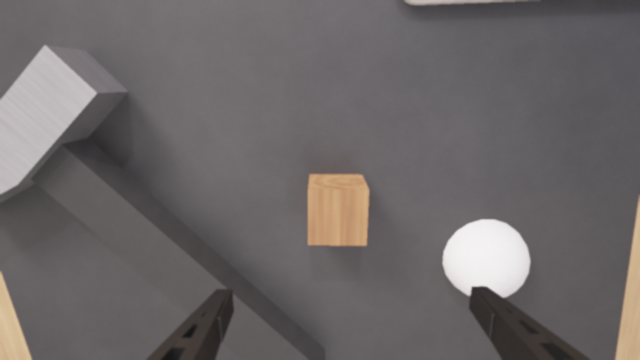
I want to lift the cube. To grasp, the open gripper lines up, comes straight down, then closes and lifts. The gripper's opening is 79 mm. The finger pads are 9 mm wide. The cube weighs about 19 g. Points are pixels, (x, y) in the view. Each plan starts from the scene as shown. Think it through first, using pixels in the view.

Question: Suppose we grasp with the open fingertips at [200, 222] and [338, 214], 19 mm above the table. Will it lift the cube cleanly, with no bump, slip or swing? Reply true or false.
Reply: Way in: a finger hits the cube at [340, 230].
Answer: false

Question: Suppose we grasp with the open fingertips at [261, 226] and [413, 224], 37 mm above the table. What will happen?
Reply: Way in: clear.
Between the pads: nothing. They close 5 mm short of it.
Answer: The fingers miss it, and close on air.

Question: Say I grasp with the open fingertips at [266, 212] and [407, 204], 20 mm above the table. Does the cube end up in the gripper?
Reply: Way in: clear.
The fingers overlap it by 12 mm from their tips.
Width at the pads: 31 mm
Once gripped, the pads press on it head-on.
Weight: about 19 g
Center of mass: [336, 208], 1 mm horizontally from the middle of where it's gripped
The pads can hold that.
Answer: Yes

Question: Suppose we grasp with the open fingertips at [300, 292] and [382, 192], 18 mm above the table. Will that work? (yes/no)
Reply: Way in: clear.
The fingers overlap it by 14 mm from their tips.
They only catch its edge, so the first finger pushes it aside.
Answer: no

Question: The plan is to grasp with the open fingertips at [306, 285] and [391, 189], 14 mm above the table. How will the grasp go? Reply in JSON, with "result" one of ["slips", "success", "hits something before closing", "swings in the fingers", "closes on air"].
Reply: Way in: clear.
The fingers overlap it by 18 mm from their tips.
They meet a corner or a slope.
That's too steep for friction to hold.
Answer: {"result": "slips"}

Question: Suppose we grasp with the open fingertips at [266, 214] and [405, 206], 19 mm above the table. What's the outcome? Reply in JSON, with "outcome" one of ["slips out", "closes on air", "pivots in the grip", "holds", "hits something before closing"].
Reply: Way in: clear.
The fingers overlap it by 13 mm from their tips.
Width at the pads: 31 mm
Once gripped, the pads press on it head-on.
Weight: about 19 g
Center of mass: [336, 208], 1 mm horizontally from the middle of where it's gripped
The pads can hold that.
Answer: {"outcome": "holds"}
